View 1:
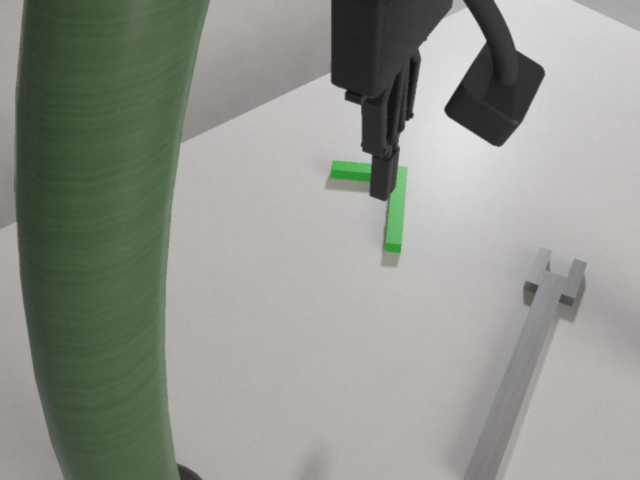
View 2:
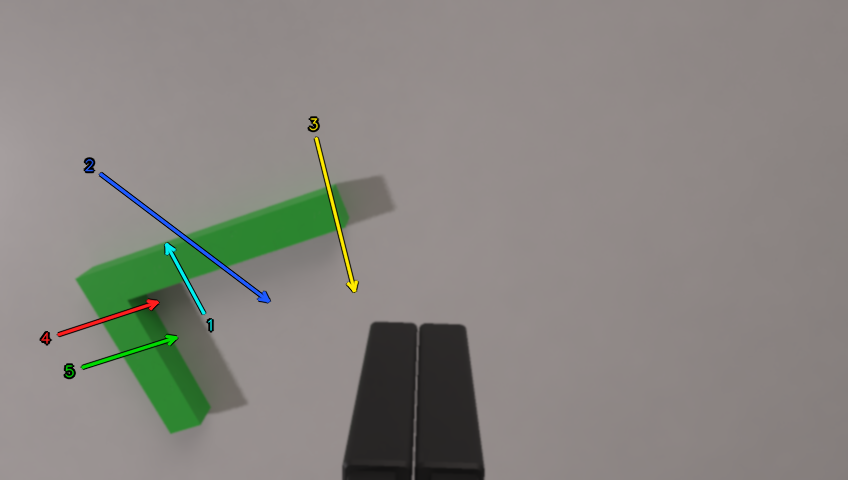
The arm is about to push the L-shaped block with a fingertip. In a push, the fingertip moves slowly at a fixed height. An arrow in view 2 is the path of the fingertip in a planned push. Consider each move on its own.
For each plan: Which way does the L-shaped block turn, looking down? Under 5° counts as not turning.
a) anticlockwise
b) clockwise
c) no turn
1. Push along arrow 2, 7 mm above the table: b
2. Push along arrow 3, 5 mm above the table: b
